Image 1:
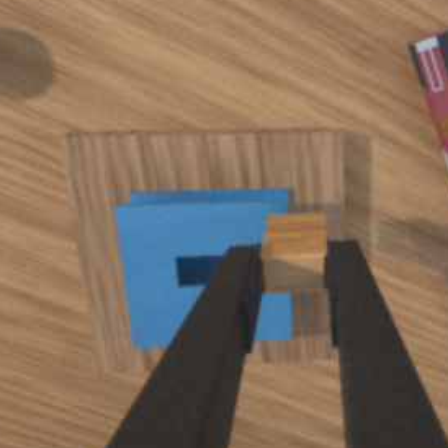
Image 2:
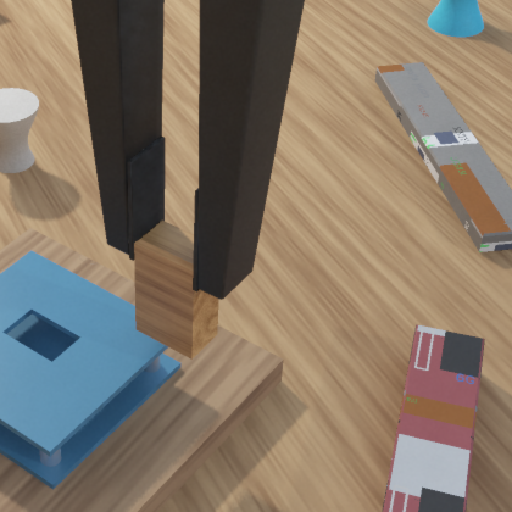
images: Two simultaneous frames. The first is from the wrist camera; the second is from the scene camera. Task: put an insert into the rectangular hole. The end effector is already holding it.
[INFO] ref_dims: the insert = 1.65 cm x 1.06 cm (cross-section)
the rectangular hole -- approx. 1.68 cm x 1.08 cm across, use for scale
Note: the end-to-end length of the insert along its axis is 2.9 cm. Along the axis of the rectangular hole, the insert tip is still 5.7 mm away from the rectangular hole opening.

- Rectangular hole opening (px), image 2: (41, 334)
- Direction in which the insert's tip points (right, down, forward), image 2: [0.06, 0.80, 0.59]
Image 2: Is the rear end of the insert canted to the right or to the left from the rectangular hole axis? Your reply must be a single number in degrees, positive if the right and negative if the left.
0
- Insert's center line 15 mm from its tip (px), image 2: (176, 288)
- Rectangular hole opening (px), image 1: (203, 271)
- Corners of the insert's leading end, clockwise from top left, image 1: (272, 216), (321, 214), (322, 240), (274, 242)
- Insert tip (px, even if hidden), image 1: (297, 228)
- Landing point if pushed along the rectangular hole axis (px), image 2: (176, 351)
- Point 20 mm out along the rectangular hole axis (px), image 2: (36, 274)
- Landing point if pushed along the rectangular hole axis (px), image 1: (298, 221)
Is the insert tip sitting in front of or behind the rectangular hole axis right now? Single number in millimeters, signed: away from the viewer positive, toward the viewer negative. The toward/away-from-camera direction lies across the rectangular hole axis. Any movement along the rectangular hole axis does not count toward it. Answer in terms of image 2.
-7.5
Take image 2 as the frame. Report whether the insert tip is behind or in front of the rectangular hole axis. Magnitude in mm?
7.5 mm in front
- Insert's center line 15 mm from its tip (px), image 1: (296, 250)
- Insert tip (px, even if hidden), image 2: (176, 334)
